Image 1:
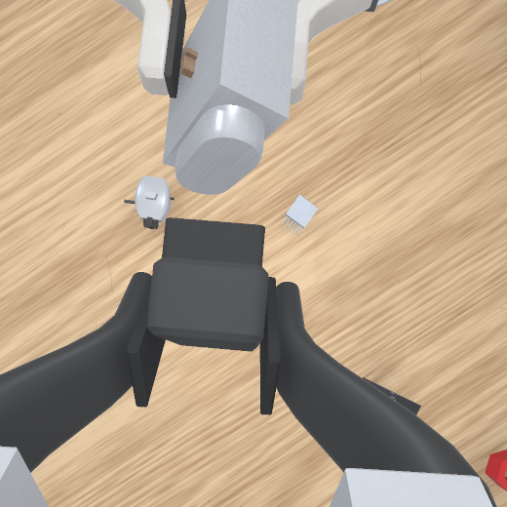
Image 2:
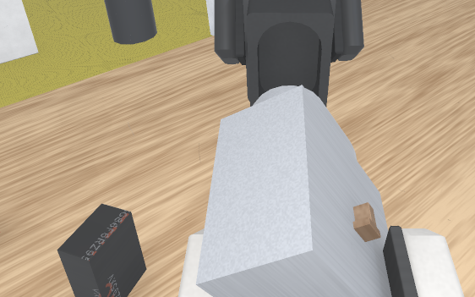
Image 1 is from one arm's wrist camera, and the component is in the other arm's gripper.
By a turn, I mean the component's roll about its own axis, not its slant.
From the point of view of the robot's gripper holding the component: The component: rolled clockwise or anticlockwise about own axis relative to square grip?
anticlockwise
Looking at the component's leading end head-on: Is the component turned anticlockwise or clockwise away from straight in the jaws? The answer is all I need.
clockwise
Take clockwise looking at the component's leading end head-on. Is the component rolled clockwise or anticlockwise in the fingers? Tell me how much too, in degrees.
30.2° clockwise
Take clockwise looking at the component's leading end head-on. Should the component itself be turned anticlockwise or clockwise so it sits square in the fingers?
anticlockwise
